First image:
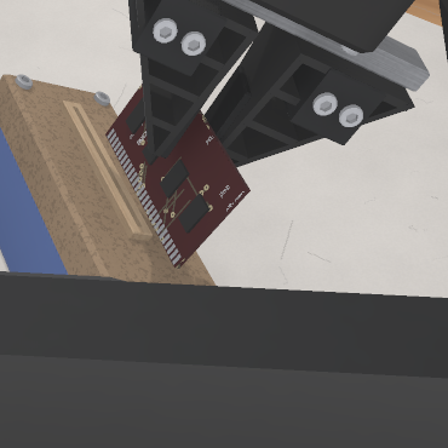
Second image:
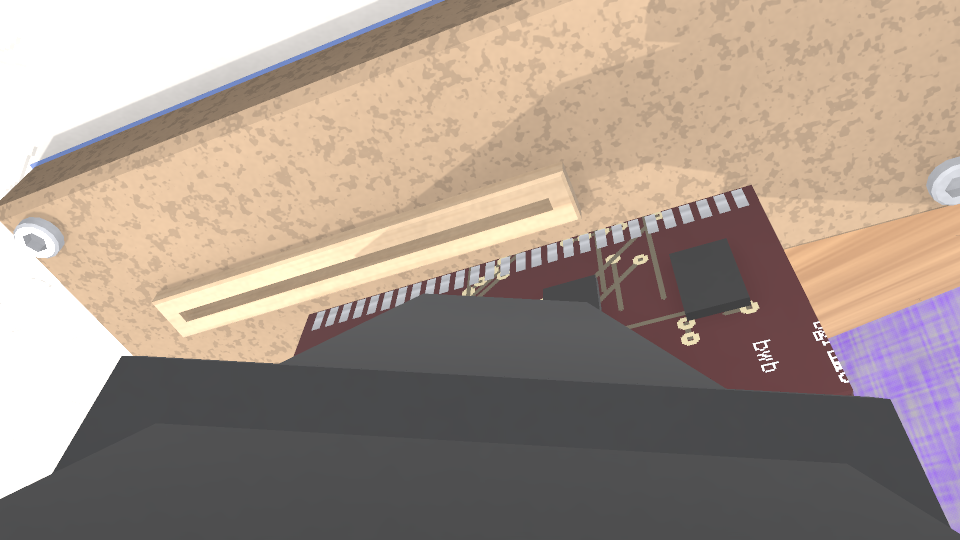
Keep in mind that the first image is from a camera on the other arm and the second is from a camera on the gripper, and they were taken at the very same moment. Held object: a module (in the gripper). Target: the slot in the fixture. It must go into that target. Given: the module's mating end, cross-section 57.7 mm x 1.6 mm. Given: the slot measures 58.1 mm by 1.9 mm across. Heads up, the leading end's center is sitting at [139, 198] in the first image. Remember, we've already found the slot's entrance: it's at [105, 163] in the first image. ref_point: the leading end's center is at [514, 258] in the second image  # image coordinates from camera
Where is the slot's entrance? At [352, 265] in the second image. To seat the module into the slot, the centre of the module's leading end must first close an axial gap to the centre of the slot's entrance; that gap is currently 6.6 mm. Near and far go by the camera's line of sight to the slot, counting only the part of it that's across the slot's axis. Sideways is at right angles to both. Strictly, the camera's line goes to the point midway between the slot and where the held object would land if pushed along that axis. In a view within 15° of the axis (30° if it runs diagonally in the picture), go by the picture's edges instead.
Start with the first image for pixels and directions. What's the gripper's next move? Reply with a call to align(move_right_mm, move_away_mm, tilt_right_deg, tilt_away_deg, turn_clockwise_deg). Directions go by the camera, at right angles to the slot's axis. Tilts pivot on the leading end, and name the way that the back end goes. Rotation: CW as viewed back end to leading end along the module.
align(-15.1, 18.0, -2, -1, -1)
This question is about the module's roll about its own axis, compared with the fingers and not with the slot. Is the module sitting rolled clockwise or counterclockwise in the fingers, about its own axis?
counterclockwise
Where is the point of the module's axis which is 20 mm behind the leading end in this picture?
[178, 150]
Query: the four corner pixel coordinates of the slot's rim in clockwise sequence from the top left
[73, 107], [77, 108], [141, 225], [137, 225]
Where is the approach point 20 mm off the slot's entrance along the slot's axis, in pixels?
[138, 115]
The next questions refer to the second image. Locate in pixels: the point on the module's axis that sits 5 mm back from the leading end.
[513, 283]
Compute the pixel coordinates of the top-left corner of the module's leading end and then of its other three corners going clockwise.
[315, 311], [743, 186], [745, 197], [321, 320]
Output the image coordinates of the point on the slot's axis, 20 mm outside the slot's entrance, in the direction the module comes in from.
[318, 371]
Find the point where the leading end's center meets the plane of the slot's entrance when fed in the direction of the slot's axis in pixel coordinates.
[515, 228]
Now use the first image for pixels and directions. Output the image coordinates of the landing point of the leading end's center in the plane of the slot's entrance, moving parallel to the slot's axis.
[128, 213]
